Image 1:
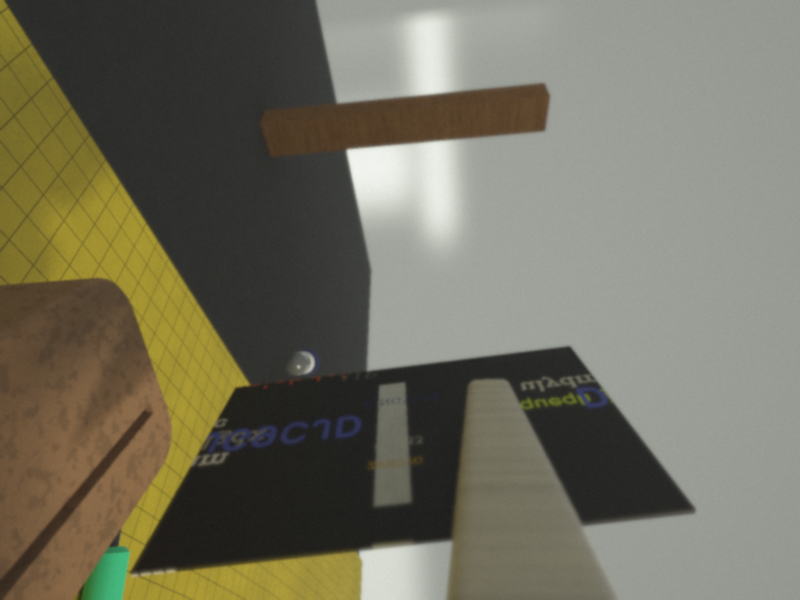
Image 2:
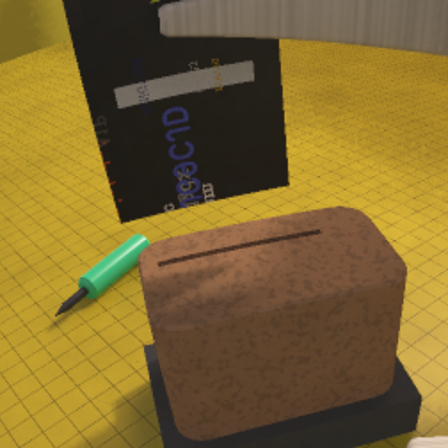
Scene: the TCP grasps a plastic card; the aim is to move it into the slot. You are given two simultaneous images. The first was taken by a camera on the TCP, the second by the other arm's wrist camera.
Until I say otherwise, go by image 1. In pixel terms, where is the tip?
(195, 458)
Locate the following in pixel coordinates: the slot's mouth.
(77, 498)
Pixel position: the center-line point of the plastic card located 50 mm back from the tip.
(438, 429)
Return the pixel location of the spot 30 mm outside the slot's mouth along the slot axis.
(231, 491)
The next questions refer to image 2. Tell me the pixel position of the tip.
(205, 202)
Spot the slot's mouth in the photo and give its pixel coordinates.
(240, 246)
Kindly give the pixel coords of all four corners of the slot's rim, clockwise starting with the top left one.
(157, 262), (319, 229), (322, 233), (158, 266)
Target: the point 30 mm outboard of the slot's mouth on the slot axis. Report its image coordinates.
(234, 165)
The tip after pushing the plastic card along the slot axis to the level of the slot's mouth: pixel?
(211, 251)
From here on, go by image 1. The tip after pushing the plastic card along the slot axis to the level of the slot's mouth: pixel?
(108, 462)
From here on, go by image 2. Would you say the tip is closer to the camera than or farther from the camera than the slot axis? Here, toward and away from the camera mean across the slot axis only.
closer
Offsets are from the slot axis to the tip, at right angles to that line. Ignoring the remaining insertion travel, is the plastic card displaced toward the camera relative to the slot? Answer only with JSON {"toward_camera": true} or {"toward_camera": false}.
{"toward_camera": true}
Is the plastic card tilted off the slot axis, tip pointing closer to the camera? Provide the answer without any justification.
no
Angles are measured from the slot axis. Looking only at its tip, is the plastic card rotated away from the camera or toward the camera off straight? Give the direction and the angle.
Away from the camera, 3°
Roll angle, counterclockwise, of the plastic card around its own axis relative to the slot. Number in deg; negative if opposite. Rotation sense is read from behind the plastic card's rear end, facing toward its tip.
-3
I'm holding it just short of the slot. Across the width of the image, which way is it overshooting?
To the left.
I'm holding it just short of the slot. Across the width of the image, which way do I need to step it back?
To the right.
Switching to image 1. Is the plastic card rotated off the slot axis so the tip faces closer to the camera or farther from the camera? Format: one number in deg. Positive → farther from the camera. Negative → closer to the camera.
-1
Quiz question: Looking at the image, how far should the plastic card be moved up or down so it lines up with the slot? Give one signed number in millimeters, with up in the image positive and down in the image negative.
-6.4 mm
